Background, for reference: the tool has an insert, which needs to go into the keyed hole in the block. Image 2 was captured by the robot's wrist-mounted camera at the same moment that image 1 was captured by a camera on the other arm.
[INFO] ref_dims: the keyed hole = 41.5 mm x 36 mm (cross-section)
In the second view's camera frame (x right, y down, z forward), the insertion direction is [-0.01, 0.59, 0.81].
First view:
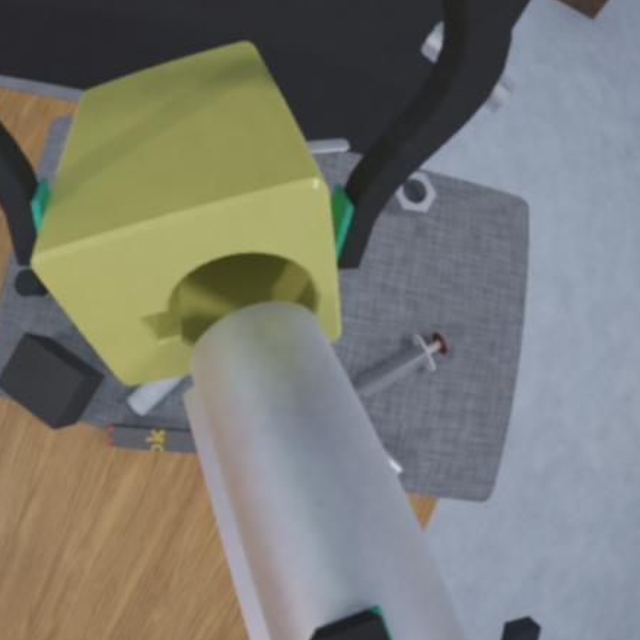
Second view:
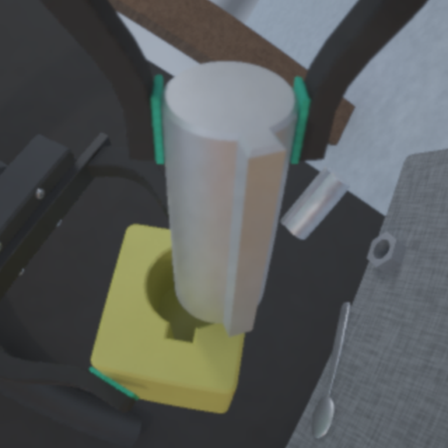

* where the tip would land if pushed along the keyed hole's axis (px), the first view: (252, 337)
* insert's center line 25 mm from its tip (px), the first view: (288, 430)
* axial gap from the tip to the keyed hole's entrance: 3.2 mm
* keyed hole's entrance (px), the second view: (190, 284)
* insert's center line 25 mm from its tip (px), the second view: (221, 247)
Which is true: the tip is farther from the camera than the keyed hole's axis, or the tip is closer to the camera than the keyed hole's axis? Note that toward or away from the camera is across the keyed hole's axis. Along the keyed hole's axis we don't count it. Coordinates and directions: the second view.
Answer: closer
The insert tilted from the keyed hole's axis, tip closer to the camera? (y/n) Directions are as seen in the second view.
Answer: yes
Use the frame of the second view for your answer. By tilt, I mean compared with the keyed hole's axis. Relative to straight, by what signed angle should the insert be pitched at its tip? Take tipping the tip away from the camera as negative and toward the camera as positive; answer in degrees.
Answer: -11°
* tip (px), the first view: (254, 347)
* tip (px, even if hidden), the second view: (219, 285)
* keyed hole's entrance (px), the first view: (243, 310)
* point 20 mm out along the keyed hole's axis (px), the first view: (254, 381)
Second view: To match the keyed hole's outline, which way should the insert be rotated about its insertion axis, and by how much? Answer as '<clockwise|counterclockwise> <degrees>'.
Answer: clockwise 28
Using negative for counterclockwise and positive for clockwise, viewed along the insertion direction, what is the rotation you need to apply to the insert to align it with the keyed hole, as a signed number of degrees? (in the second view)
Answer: +28°
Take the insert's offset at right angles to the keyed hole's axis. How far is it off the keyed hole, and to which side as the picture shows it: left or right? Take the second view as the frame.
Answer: 11.4 mm to the right
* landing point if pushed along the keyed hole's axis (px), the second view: (219, 288)
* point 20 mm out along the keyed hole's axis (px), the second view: (188, 264)
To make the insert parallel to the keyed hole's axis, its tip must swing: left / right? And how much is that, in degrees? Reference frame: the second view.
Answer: 1° right
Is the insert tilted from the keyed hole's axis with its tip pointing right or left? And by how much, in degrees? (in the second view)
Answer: 1° left
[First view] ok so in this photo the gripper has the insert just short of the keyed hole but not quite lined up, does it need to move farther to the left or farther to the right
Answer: farther to the left
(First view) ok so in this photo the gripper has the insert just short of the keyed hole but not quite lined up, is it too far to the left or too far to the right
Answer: too far to the right
